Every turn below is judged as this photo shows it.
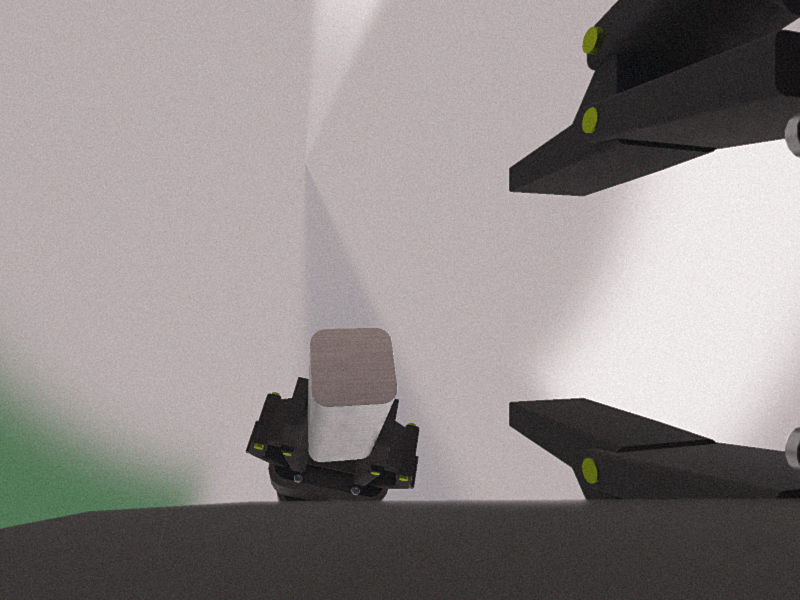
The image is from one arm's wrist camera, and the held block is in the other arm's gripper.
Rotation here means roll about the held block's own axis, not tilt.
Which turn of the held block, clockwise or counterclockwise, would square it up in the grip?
clockwise

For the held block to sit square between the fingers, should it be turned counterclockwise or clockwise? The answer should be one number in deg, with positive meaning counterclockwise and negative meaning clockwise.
-17
